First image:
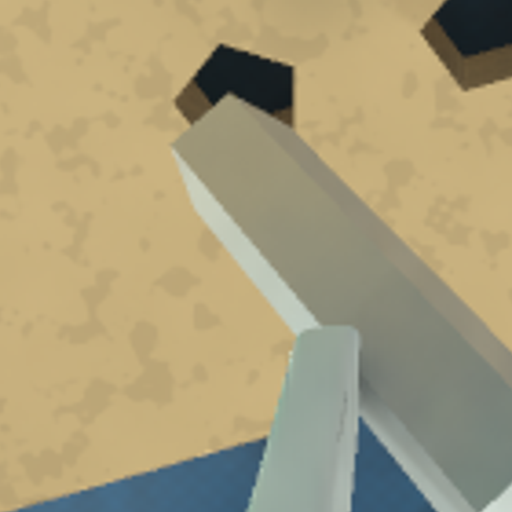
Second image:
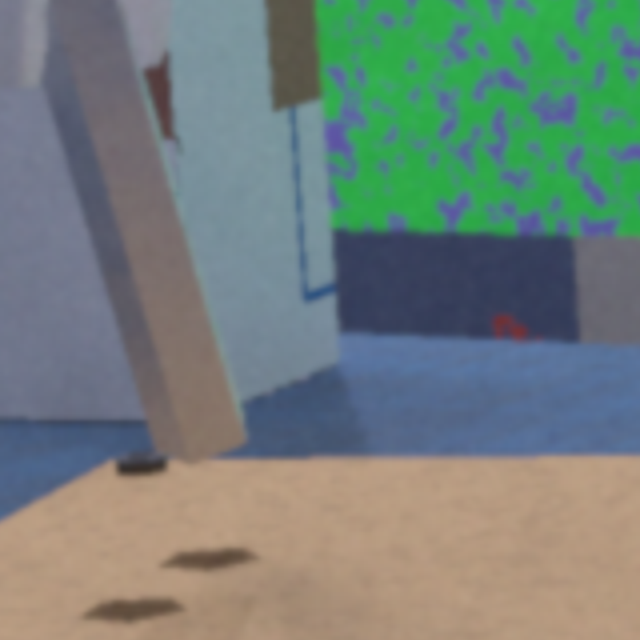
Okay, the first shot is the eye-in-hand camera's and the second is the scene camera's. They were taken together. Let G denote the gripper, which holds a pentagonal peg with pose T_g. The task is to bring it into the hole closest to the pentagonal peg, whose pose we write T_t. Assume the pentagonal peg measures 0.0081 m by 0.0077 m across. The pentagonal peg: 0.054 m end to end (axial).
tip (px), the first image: (230, 154)
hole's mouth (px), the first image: (240, 102)
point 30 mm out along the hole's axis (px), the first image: (191, 297)
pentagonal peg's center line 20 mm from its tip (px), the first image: (327, 262)
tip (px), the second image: (204, 438)
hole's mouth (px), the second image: (210, 559)
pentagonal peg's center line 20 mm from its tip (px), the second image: (143, 235)
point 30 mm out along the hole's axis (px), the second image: (185, 210)
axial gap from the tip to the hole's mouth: 11 mm
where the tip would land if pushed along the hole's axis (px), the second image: (213, 560)
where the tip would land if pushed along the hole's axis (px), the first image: (245, 94)
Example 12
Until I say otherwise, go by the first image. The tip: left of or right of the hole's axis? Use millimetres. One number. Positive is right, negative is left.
0
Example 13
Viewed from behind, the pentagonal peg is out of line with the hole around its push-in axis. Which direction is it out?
Clockwise
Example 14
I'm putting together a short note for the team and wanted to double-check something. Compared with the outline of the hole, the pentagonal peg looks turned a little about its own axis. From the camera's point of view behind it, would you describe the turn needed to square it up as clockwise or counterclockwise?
Counterclockwise
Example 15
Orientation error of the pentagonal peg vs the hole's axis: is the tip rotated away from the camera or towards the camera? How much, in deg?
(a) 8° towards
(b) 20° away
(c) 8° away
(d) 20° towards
c
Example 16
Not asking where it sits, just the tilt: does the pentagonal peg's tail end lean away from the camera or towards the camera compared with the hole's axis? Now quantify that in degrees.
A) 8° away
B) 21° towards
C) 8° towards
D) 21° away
C
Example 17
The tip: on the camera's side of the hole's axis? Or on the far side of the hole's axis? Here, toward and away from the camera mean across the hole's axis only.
camera's side
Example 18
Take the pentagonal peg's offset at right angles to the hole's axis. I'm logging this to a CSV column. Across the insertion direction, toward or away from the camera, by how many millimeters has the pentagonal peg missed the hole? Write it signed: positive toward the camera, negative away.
1
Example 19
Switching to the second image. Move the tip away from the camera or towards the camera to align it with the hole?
away
